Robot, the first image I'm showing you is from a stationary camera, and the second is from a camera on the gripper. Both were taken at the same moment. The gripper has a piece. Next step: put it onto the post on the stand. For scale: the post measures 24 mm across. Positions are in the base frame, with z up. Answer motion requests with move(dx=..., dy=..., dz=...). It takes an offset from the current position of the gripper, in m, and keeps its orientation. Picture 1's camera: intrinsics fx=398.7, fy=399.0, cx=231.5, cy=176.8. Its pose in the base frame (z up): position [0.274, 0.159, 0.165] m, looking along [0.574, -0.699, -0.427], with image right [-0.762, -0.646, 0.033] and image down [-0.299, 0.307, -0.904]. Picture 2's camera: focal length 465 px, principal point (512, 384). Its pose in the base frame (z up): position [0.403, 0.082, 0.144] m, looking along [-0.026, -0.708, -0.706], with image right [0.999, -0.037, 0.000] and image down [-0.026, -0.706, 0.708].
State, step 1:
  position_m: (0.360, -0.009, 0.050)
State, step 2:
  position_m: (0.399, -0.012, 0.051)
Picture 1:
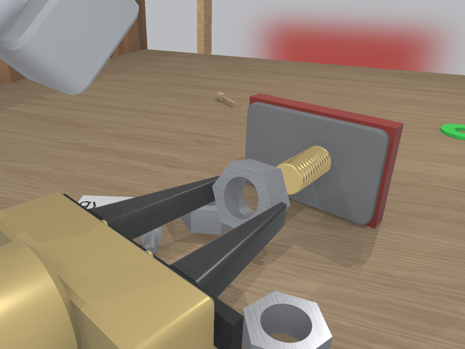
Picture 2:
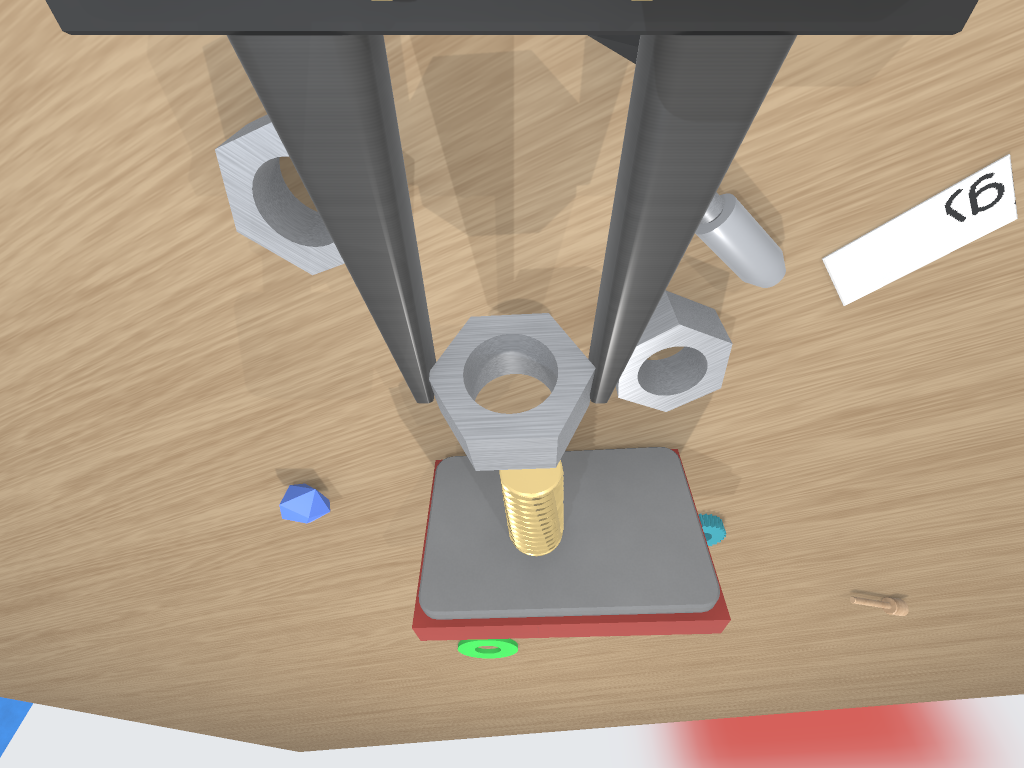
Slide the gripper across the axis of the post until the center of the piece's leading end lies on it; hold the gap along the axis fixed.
move(dx=0.003, dy=0.000, dz=-0.005)

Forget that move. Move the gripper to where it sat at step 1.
move(dx=-0.039, dy=0.003, dz=-0.001)
